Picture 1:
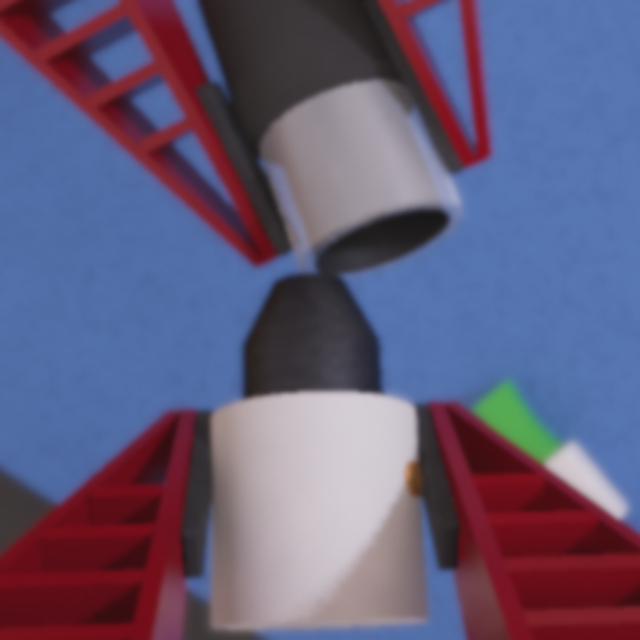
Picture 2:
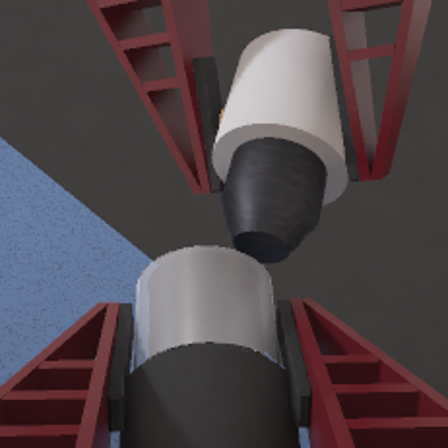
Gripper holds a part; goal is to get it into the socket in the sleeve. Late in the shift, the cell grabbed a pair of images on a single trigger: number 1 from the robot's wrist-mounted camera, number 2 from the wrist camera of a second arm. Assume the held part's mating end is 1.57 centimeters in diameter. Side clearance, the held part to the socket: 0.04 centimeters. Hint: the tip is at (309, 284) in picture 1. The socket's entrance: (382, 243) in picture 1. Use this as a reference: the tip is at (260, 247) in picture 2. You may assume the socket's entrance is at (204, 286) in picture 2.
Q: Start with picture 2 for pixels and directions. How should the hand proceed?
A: Tilt the part's back end 15.4 deg to the left and 5.9 deg away from the viewer, pivoting on its tip. Shift the part 8.9 mm to the left and 5.3 mm away from the viewer. Then push it straight in.

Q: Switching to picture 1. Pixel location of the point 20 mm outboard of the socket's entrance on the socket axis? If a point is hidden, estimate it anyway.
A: (442, 400)

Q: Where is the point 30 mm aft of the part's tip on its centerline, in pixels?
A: (318, 554)

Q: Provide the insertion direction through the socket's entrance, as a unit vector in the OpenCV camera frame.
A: [-0.31, -0.88, 0.37]

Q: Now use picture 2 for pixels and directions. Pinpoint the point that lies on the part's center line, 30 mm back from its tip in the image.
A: (294, 103)

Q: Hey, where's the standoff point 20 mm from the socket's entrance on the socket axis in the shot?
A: (201, 190)

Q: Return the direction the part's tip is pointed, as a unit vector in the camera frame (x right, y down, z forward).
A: [-0.24, 0.75, -0.62]

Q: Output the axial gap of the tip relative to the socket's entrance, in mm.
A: 2.7 mm

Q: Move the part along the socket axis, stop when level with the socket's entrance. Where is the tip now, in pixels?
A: (262, 262)

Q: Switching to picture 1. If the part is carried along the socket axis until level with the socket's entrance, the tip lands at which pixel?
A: (301, 263)
